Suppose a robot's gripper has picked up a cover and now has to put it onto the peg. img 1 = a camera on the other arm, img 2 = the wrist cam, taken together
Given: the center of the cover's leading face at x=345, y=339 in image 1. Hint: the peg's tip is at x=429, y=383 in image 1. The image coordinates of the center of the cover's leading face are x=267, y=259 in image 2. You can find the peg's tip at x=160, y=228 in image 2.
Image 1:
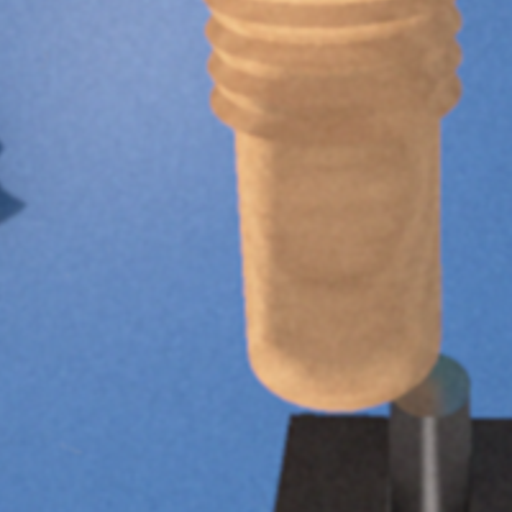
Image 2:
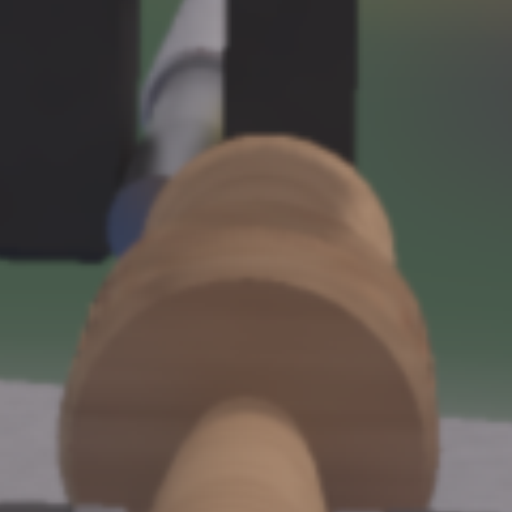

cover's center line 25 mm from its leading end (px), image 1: x=336, y=67
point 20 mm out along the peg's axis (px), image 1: x=428, y=177
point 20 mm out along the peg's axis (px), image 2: x=136, y=301
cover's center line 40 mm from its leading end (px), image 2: x=244, y=480
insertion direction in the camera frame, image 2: [0.05, -0.02, 1.00]
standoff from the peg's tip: 3 mm
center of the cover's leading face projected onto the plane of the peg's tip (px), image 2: x=268, y=247
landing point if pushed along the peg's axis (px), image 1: x=346, y=371
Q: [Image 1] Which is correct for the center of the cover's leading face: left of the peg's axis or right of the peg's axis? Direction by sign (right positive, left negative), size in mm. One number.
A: -7
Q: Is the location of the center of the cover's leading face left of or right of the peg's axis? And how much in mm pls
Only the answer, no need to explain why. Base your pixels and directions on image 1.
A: left, 7 mm
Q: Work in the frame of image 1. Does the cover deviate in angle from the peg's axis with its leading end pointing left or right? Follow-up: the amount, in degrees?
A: 0.0 degrees
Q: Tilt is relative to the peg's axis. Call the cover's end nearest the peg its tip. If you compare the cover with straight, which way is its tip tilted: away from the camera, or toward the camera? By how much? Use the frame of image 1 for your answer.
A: Toward the camera, 2.9 degrees
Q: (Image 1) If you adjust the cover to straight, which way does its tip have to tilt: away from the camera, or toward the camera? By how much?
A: Away from the camera, 2.9 degrees
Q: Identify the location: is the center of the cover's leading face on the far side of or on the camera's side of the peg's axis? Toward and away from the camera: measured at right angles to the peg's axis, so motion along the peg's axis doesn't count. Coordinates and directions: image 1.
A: far side
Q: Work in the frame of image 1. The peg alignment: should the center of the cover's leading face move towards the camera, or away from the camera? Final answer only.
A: towards
